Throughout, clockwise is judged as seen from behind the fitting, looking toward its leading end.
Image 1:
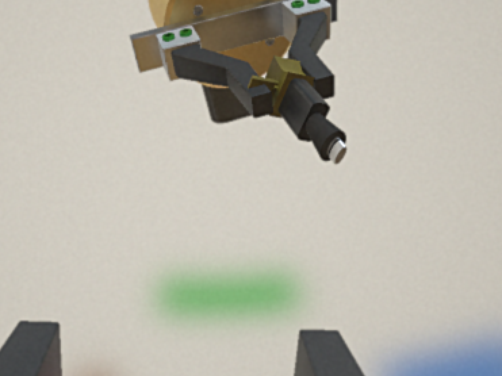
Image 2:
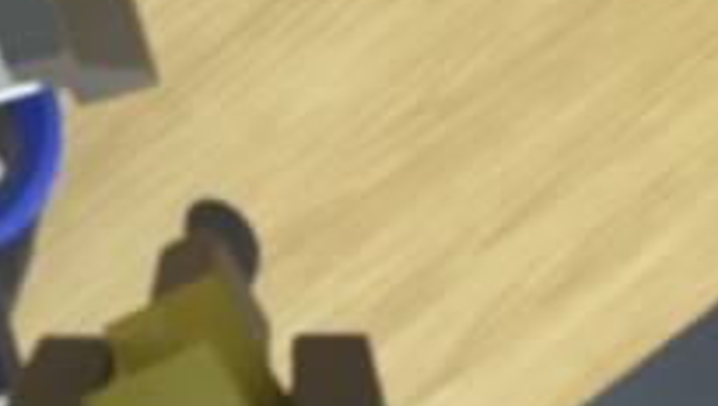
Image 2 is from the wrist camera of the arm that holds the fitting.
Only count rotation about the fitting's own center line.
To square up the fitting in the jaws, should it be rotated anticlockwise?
no
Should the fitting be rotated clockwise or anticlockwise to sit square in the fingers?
clockwise
